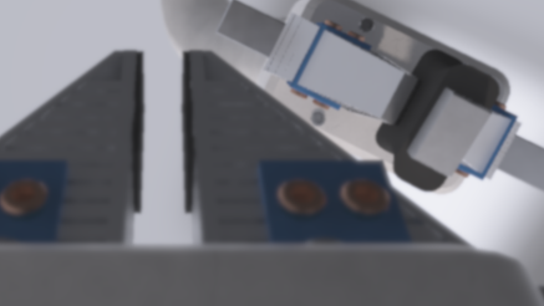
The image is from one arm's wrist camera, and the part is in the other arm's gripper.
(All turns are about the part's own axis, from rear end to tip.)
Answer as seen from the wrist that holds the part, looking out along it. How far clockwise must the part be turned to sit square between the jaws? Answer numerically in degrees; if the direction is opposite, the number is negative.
1
